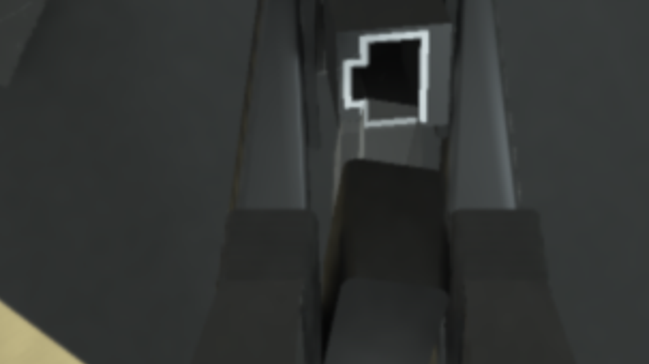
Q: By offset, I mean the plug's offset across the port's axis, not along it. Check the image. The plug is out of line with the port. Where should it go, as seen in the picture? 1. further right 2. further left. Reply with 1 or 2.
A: 1
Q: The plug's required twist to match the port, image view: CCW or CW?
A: CCW
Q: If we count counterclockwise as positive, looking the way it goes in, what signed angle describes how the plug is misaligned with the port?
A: -10°
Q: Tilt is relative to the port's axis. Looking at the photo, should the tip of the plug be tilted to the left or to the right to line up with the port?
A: To the left.
